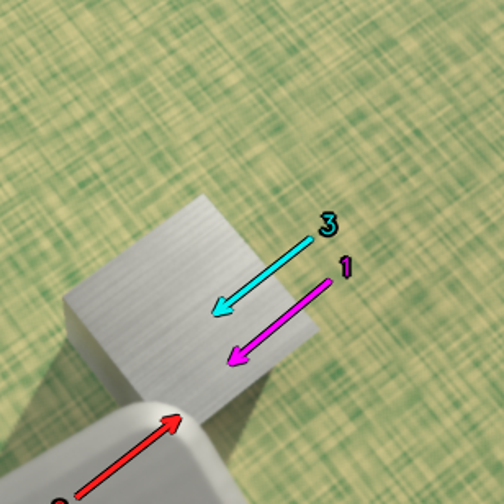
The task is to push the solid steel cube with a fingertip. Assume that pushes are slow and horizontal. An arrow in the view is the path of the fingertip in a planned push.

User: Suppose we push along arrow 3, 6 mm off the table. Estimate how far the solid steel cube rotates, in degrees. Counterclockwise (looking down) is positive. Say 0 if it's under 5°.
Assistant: 0
